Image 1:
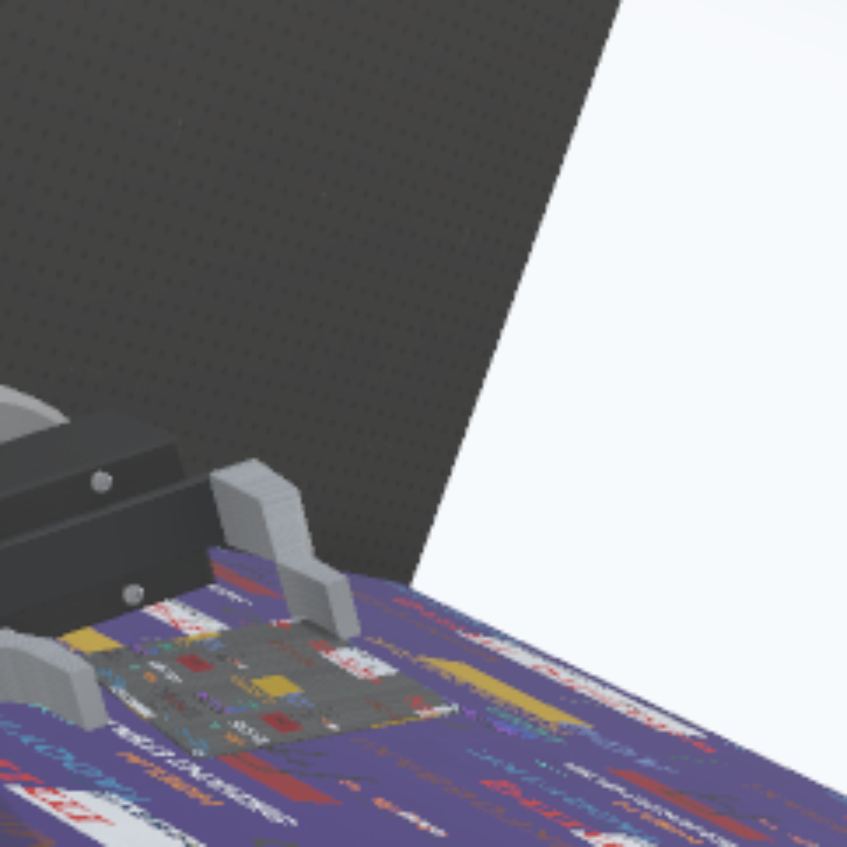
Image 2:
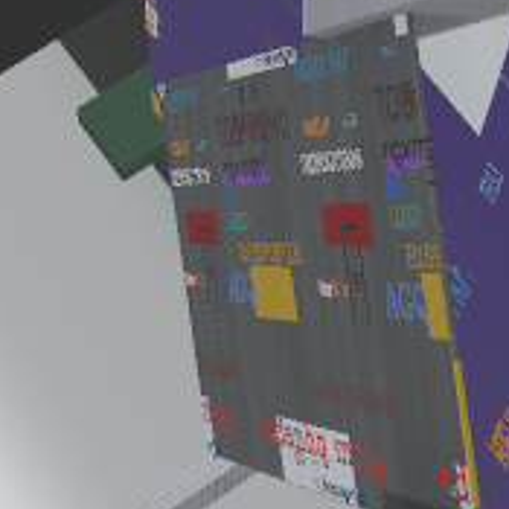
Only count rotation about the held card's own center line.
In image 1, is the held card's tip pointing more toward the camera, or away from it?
Toward
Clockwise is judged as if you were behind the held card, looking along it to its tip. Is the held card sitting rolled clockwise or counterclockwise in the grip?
Counterclockwise
